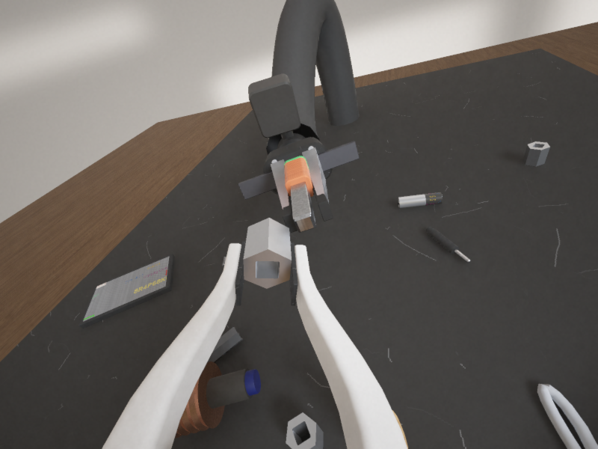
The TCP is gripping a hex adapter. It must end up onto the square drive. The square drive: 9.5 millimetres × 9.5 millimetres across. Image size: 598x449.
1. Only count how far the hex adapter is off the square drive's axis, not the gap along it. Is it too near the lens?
No
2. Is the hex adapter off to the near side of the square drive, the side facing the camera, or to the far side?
far
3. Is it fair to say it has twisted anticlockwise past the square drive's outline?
No
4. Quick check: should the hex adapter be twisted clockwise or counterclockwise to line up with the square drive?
counterclockwise
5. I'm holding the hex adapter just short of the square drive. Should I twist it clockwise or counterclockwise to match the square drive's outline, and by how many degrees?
Counterclockwise, 24 degrees.
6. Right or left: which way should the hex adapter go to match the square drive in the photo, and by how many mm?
Right, 18.1 mm
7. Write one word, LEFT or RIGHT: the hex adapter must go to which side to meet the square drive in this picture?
RIGHT
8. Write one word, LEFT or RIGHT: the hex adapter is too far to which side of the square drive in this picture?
LEFT
